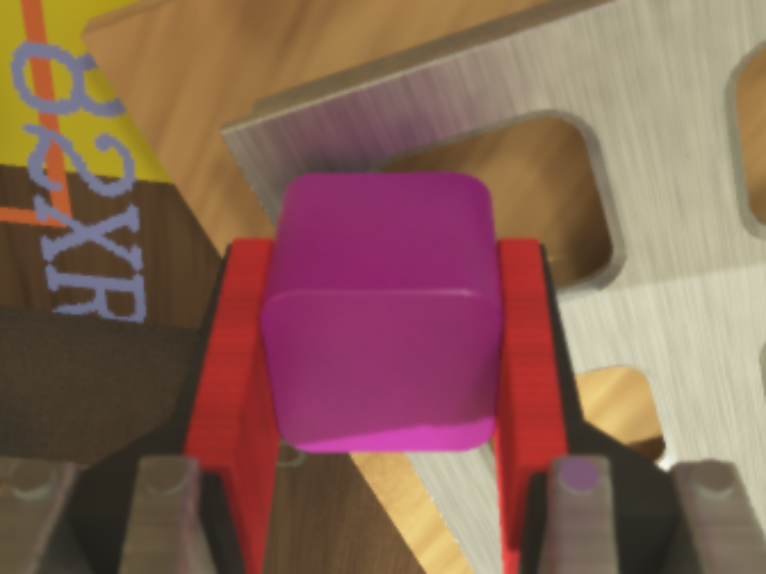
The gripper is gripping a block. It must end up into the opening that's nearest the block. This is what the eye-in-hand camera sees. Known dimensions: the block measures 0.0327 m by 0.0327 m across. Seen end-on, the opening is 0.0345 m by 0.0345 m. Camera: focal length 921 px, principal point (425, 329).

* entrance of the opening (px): (496, 230)
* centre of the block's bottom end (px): (389, 256)
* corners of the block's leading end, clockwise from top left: (278, 171), (494, 171), (485, 329), (299, 329)
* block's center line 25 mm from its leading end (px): (384, 364)
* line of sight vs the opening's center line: 38°
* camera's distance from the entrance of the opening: 15.1 cm
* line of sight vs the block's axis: 38°
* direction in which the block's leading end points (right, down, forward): [0.00, -0.68, 0.73]
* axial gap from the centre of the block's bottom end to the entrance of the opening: 2.3 mm
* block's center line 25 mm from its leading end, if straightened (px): (387, 365)
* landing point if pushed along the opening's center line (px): (389, 247)
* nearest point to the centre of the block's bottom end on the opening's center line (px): (497, 238)

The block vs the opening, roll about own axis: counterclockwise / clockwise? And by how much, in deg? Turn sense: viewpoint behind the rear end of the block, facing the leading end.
clockwise, 19°

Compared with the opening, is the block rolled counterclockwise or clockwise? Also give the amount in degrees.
clockwise, 19°

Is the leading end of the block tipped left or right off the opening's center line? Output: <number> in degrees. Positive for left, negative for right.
-1

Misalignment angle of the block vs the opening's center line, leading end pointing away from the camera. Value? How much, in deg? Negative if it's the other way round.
1

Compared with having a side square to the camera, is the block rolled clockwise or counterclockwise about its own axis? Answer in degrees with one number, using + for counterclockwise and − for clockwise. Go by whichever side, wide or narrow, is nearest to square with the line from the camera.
4

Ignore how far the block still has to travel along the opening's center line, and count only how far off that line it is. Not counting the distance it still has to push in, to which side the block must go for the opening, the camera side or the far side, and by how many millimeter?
To the camera side, 2.4 mm.

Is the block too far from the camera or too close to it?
Too far from the camera, by 2.4 mm.
